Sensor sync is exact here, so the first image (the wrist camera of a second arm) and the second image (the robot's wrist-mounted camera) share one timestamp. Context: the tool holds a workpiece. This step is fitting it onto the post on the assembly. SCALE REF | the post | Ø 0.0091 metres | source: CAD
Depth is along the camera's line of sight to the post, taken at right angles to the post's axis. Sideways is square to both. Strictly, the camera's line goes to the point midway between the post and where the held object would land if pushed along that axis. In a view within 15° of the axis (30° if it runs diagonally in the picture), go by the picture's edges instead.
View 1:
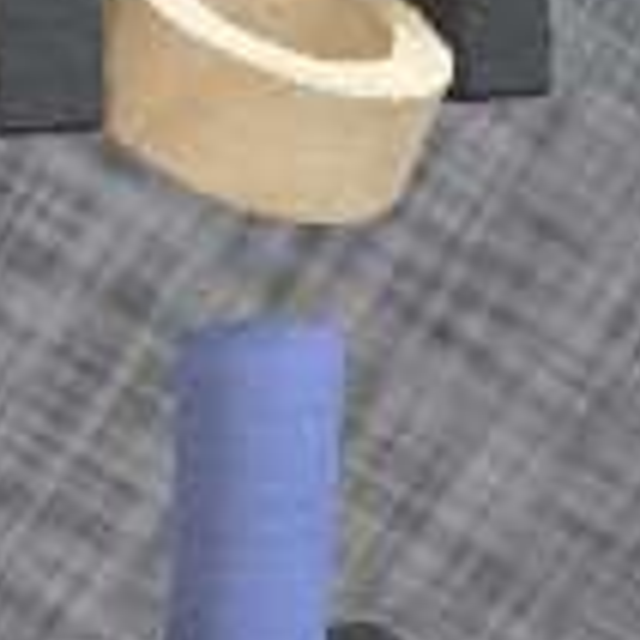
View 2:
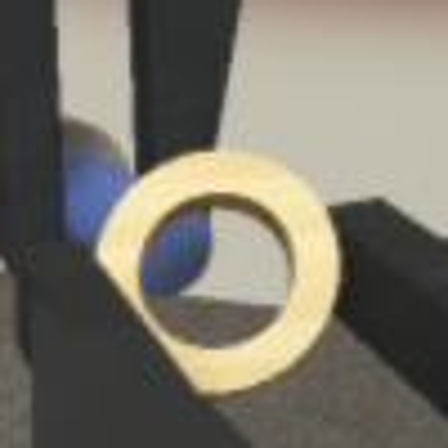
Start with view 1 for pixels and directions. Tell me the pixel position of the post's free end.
(260, 342)

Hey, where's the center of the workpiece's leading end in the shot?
(240, 128)

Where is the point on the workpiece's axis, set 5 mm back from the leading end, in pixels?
(272, 46)

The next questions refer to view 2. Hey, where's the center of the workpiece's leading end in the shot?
(214, 283)

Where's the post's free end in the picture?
(163, 247)

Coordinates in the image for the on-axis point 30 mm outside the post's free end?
(279, 316)

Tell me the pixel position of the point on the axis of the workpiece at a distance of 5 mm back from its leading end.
(216, 274)

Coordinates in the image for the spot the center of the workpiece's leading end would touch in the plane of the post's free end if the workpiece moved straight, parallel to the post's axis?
(174, 258)

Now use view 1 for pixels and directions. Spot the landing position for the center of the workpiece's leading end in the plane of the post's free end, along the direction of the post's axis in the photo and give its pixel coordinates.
(236, 338)

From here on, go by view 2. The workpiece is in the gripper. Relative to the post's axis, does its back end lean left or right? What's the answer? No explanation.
Left

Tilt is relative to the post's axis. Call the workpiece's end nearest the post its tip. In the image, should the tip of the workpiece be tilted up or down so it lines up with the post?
up

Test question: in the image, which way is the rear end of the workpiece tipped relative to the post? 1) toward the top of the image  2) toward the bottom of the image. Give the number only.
1

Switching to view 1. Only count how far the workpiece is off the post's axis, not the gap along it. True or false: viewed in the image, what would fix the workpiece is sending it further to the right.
True
